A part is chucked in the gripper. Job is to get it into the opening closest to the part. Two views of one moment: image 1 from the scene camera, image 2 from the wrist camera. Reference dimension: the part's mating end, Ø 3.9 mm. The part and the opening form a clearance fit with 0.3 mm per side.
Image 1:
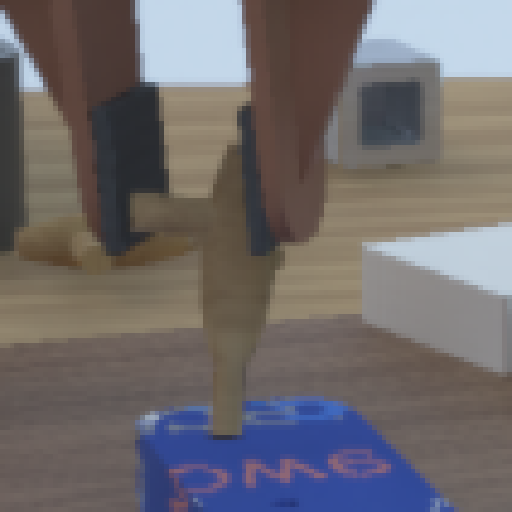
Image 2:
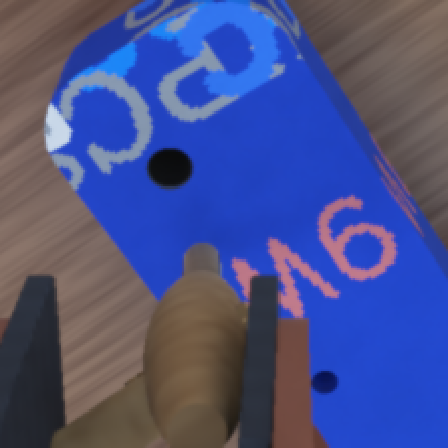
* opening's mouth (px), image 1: (225, 434)
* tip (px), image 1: (225, 434)
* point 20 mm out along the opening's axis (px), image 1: (220, 282)
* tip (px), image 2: (201, 260)
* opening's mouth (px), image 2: (170, 168)
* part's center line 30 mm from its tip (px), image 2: (198, 393)
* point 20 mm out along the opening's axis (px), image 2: (157, 284)
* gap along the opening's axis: 3 mm
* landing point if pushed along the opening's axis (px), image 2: (202, 245)
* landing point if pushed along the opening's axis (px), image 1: (226, 455)

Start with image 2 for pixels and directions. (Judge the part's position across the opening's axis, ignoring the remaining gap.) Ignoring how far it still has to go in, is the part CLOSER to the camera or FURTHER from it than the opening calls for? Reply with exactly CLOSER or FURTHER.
FURTHER

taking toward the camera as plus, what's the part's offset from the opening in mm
-9 mm

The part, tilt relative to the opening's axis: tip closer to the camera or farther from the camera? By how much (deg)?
farther, 15°

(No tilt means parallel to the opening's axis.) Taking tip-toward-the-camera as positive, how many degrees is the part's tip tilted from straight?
-15 degrees
